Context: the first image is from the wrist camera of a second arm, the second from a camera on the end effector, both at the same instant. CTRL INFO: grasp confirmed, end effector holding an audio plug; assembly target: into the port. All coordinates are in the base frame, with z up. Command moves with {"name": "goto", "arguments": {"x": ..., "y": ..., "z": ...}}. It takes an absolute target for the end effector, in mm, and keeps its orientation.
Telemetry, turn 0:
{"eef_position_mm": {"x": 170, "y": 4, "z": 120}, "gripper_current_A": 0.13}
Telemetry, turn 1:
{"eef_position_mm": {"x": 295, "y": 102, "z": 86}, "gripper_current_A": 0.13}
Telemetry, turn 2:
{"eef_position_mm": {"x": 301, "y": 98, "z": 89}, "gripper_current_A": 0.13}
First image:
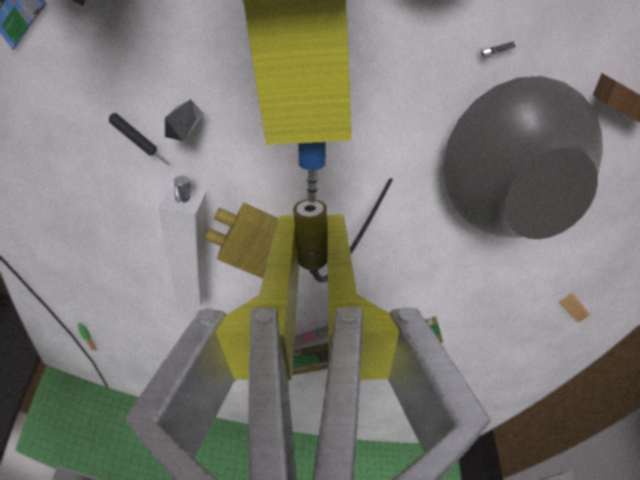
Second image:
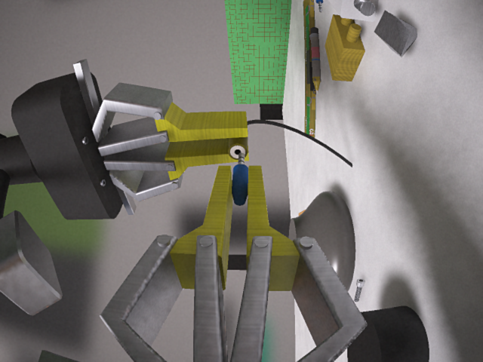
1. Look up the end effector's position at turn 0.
{"x": 170, "y": 4, "z": 120}
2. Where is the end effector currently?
{"x": 301, "y": 98, "z": 89}
